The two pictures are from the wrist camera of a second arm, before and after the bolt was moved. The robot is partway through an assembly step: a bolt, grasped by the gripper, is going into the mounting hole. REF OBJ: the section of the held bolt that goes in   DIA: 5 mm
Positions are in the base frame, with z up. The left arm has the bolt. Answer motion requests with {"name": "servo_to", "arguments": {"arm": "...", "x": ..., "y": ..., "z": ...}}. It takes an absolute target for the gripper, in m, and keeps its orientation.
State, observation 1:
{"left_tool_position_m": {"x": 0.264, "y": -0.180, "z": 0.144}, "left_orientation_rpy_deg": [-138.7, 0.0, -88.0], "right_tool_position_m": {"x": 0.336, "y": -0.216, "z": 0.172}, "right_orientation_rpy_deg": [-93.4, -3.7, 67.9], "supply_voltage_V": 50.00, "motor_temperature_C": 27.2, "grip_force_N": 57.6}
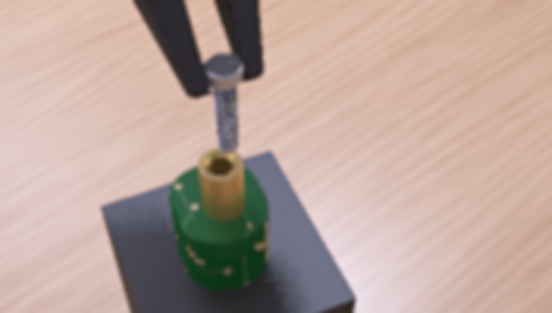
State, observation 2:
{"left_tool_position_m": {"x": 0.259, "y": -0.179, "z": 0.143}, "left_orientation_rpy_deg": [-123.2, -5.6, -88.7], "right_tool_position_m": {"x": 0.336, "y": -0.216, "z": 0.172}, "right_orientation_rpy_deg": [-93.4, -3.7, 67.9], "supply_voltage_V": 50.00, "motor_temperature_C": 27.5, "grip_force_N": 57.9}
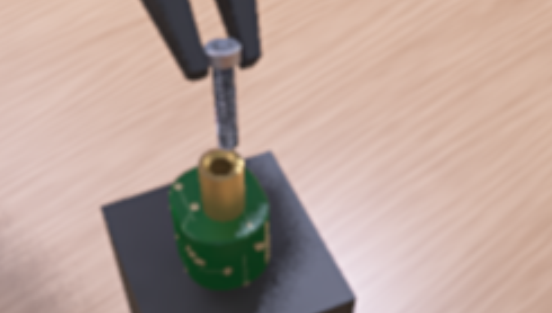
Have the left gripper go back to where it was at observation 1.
{"name": "servo_to", "arguments": {"arm": "left", "x": 0.264, "y": -0.180, "z": 0.144}}
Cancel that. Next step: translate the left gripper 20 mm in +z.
{"name": "servo_to", "arguments": {"arm": "left", "x": 0.259, "y": -0.179, "z": 0.163}}
